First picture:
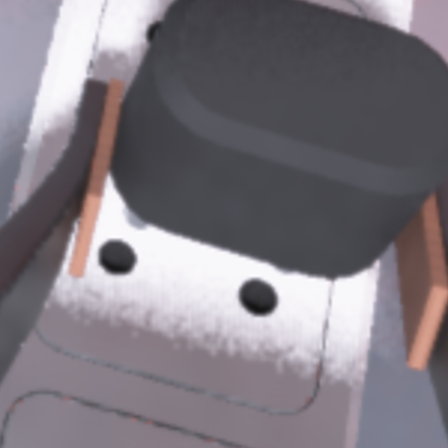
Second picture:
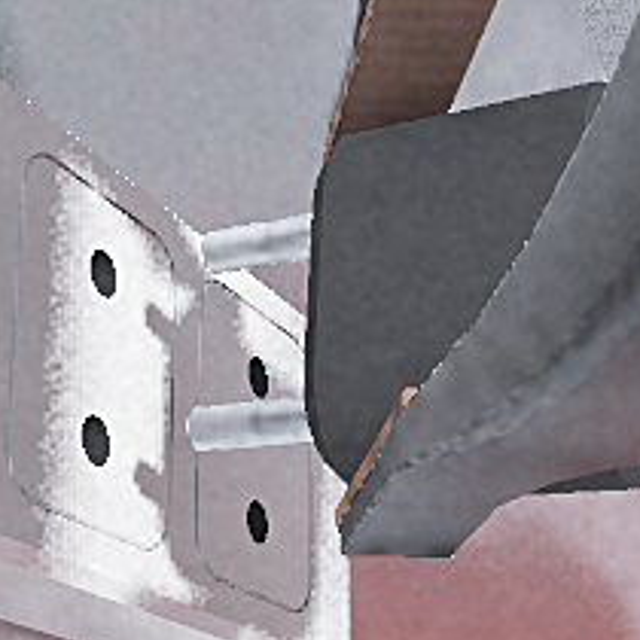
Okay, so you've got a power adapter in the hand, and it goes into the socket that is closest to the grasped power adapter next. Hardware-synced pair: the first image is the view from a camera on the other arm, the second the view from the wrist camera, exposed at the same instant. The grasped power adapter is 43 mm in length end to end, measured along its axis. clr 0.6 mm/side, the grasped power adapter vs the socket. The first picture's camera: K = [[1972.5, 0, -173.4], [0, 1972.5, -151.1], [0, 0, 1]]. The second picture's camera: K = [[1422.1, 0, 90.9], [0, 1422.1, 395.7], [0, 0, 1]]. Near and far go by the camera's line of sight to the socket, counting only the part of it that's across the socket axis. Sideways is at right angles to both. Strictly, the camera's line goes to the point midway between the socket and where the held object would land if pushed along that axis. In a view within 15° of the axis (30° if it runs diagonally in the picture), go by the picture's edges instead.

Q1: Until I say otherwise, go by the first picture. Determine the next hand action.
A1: Swing the power adapter's tail end 3° left, pivoting on its tip. Shift the power adapter 0.6 mm left. Then guide it straight in.
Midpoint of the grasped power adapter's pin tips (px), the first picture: [211, 238]
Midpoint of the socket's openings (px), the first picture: [187, 277]
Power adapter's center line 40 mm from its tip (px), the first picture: [306, 89]
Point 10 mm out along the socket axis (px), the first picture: [202, 244]
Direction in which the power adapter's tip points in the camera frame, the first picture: [-0.11, 0.57, 0.81]
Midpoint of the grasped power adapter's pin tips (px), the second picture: [202, 340]
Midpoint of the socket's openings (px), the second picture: [100, 355]
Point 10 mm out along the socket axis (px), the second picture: [181, 338]
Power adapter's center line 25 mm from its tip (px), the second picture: [439, 307]
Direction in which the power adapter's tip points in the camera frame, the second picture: [-0.82, 0.10, 0.56]
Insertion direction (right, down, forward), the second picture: [-0.83, 0.16, 0.54]
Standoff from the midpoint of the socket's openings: 12.5 mm
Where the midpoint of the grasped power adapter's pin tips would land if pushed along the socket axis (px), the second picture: [99, 361]
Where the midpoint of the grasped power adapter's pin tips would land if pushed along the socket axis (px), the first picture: [191, 278]
